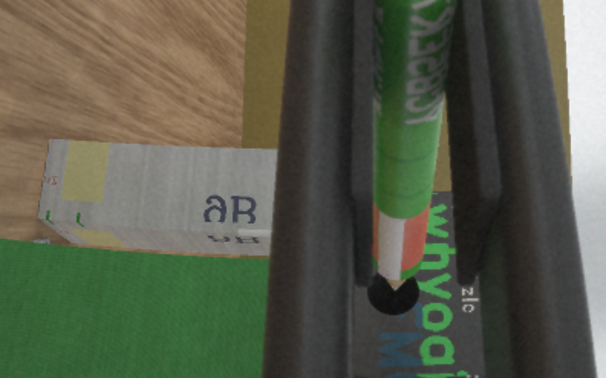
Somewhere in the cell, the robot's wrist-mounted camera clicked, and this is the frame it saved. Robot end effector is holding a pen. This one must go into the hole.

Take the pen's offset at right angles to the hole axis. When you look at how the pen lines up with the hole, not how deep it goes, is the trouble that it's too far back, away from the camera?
No
